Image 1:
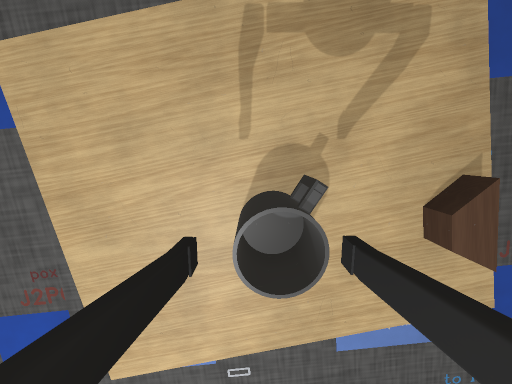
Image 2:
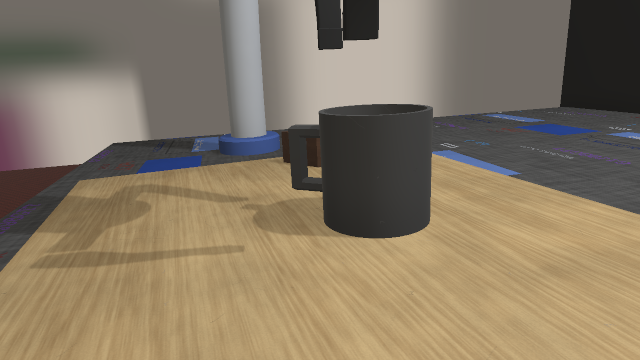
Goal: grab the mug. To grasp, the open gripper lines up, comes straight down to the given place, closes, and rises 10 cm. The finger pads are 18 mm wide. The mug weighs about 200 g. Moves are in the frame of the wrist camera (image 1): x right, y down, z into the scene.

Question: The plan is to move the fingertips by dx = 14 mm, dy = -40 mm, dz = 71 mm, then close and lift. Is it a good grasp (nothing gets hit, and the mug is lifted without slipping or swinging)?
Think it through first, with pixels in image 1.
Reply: Open fingertips: (232, 186) and (326, 185)
Their height above the table: 47 mm
Way in: clear.
The fingers overlap it by 22 mm from their tips.
Width at the pads: 15 mm
Once gripped, the pads press on it head-on.
Weight: about 200 g
Center of mass: (278, 229), 55 mm horizontally from the middle of where it's gripped
The pads can hold that.
Answer: Yes.

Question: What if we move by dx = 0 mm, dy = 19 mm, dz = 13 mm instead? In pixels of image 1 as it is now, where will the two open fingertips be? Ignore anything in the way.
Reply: (202, 274) and (333, 272)

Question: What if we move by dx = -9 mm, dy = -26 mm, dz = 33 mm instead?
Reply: (197, 204) and (313, 203)
